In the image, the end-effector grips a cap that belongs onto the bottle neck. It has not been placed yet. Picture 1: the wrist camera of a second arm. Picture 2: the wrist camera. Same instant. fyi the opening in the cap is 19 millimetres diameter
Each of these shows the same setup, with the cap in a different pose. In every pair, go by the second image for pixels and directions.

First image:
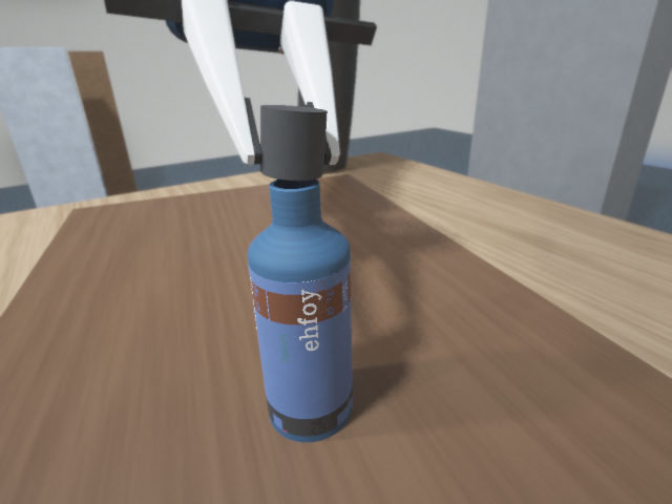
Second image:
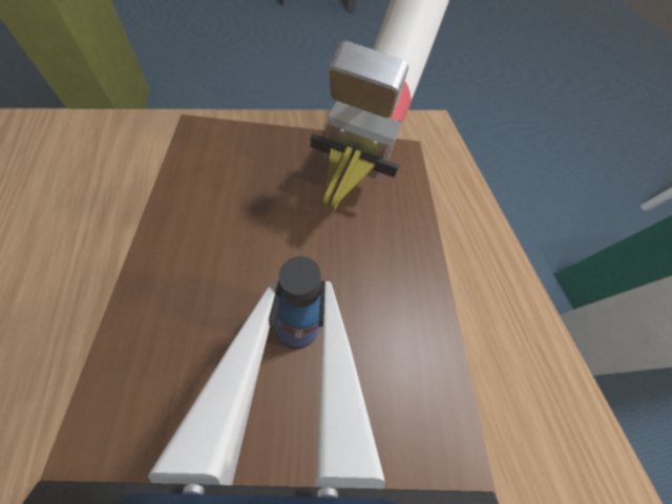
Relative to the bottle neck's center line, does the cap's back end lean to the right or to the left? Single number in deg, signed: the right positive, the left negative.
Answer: -6.4
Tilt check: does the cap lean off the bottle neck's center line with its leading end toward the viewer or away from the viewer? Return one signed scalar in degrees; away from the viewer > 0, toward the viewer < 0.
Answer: 0.6
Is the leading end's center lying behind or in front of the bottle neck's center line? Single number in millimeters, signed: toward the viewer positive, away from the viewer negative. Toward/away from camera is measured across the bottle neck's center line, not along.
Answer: 4
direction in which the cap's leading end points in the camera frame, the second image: [-0.02, 0.48, 0.88]

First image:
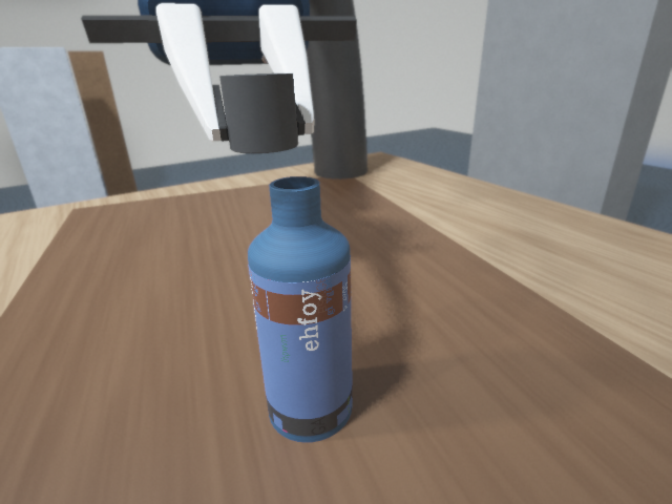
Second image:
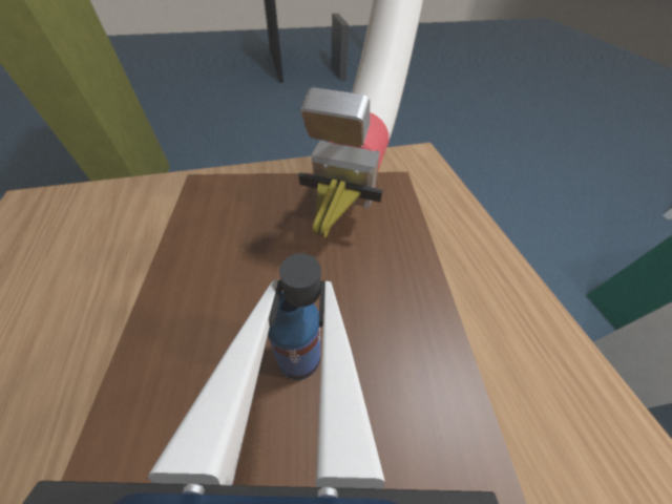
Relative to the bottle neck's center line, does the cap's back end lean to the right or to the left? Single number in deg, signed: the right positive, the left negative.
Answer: 0.3
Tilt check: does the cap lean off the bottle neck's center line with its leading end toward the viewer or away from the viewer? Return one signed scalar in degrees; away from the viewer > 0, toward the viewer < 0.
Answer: 0.8
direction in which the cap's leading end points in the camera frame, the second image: [-0.03, 0.62, 0.79]
